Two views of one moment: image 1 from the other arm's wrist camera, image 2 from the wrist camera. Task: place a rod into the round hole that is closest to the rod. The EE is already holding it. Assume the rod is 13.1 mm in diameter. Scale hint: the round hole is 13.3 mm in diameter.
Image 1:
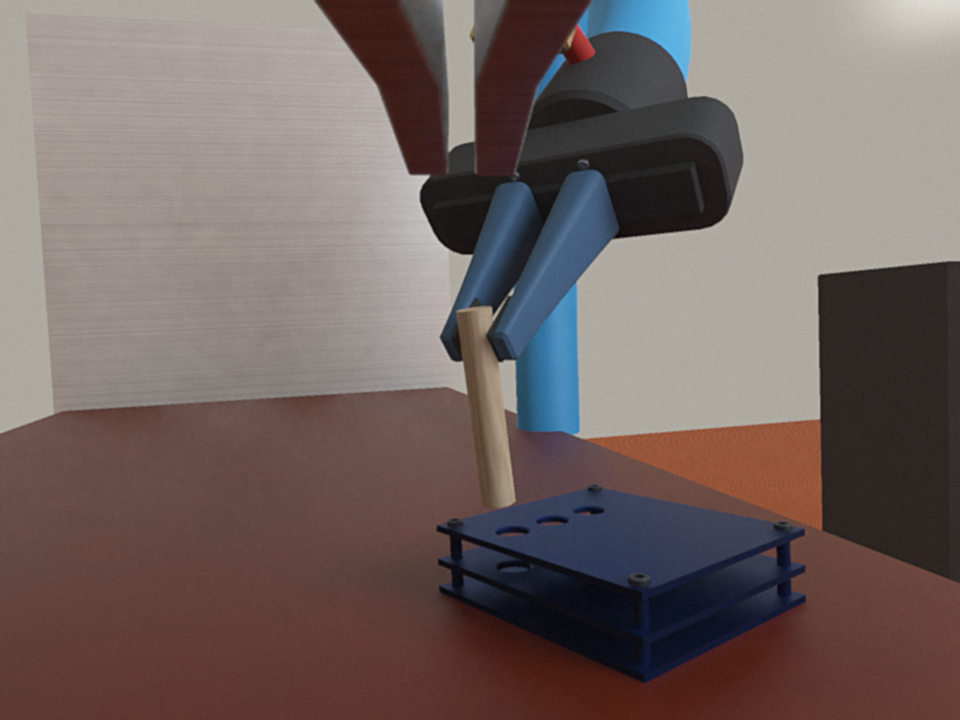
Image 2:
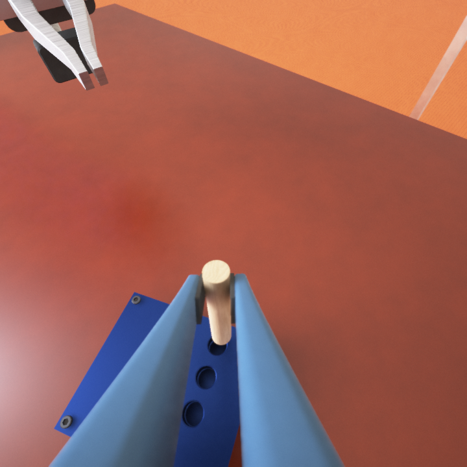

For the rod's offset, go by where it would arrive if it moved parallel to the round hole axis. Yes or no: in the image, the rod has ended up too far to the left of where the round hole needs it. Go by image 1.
Yes
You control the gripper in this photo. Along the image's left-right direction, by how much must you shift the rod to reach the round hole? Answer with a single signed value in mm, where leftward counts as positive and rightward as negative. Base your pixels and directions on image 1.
-4.9 mm
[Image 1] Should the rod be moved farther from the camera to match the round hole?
Yes
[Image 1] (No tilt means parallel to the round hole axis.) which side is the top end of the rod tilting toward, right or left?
left
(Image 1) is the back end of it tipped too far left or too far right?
left
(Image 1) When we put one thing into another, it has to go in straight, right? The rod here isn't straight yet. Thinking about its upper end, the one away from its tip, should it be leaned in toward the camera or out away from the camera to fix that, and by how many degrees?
Out away from the camera, 7 degrees.
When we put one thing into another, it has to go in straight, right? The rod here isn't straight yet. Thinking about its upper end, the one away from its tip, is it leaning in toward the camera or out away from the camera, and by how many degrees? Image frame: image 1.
In toward the camera, 7 degrees.
